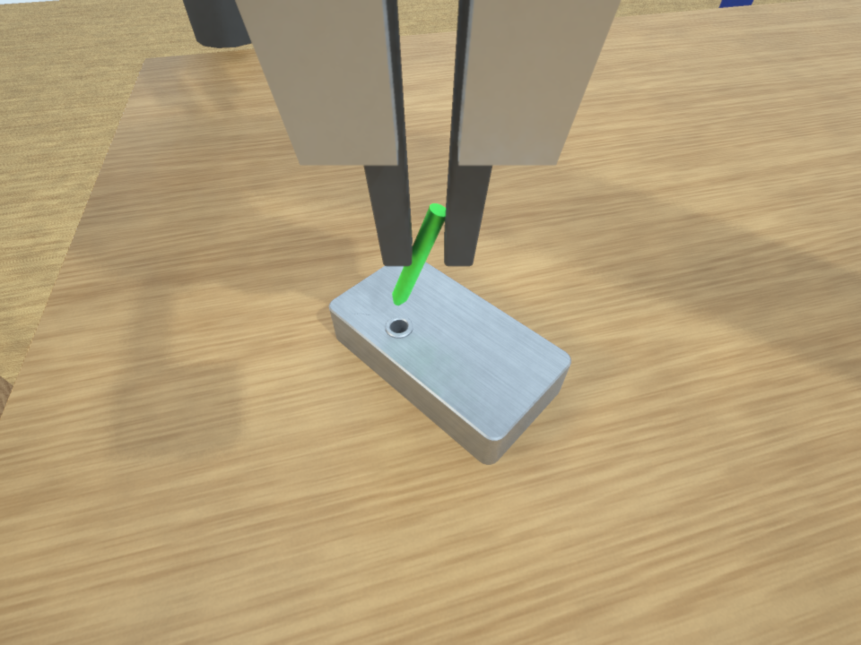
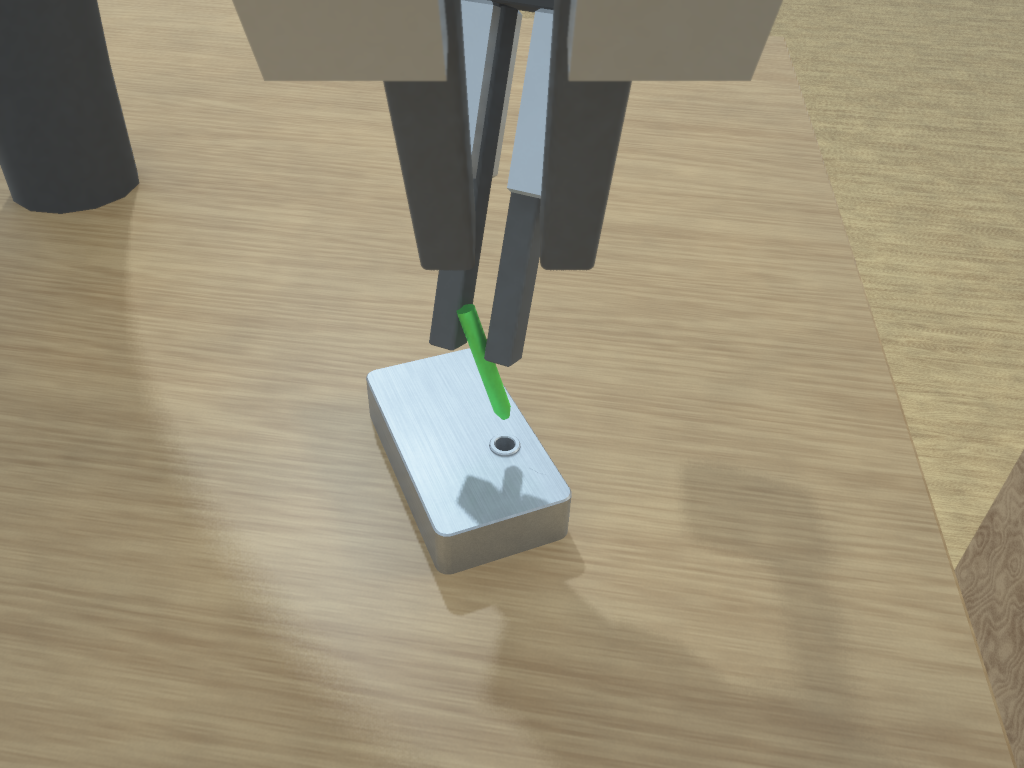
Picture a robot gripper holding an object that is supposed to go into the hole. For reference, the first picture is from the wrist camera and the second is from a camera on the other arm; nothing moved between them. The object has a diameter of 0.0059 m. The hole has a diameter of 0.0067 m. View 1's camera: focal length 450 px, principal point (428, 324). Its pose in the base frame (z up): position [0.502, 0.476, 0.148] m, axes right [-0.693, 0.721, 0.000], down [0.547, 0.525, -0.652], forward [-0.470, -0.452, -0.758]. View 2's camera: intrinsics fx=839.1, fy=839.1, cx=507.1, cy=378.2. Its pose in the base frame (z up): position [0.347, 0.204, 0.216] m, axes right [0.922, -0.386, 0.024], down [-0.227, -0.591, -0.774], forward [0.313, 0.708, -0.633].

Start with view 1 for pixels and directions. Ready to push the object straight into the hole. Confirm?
No. Tilt the object's rear end 20° left, pivoting on its bottom. Then push it straight in.

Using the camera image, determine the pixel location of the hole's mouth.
(398, 325)

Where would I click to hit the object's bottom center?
(397, 302)

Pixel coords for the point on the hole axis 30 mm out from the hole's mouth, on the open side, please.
(394, 265)

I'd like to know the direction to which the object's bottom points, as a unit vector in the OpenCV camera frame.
[-0.34, 0.61, 0.71]

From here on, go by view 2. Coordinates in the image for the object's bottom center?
(505, 417)

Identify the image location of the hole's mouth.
(504, 443)

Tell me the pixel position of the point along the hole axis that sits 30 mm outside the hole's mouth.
(506, 374)

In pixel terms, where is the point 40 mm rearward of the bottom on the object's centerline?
(467, 312)

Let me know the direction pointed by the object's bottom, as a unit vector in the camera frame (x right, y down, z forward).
[0.29, 0.82, 0.50]

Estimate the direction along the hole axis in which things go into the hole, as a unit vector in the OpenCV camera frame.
[-0.02, 0.77, 0.63]

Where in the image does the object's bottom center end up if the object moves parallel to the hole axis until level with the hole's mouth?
(504, 444)

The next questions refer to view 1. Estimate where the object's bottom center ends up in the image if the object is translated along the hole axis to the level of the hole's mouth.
(398, 324)
